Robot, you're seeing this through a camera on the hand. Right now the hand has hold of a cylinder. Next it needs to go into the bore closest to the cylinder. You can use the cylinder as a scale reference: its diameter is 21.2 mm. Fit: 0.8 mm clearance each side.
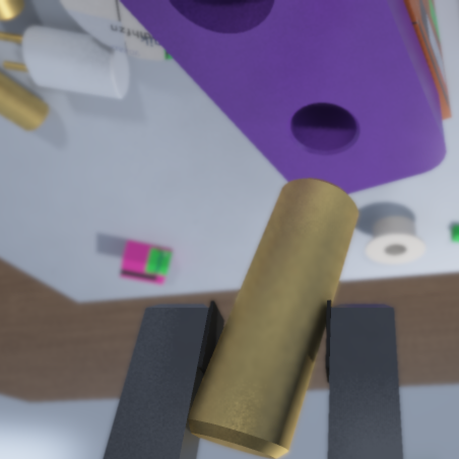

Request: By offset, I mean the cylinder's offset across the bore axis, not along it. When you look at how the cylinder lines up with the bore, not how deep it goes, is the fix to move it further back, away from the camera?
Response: Yes

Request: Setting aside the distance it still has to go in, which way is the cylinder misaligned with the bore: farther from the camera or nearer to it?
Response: Nearer

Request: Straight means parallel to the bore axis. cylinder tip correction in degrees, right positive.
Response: -14.2

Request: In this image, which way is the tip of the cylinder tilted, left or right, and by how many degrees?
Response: Right, 14.2 degrees

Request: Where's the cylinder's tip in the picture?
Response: x=321, y=199

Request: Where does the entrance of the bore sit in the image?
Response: x=323, y=130

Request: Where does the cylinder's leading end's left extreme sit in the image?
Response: x=289, y=191

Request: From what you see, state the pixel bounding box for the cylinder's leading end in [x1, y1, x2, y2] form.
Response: [289, 177, 353, 219]

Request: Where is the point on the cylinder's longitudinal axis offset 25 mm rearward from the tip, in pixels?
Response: x=291, y=283

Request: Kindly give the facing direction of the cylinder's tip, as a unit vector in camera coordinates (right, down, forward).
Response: [0.25, -0.83, 0.50]

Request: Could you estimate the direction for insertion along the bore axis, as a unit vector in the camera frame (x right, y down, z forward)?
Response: [0.00, -0.86, 0.51]

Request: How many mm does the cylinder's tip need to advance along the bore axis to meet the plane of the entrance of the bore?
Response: 42.2 mm

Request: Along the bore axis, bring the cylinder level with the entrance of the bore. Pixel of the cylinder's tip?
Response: x=325, y=88

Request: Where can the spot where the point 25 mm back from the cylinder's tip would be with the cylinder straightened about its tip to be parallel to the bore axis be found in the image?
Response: x=317, y=286

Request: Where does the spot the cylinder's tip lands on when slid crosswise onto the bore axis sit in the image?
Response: x=319, y=235
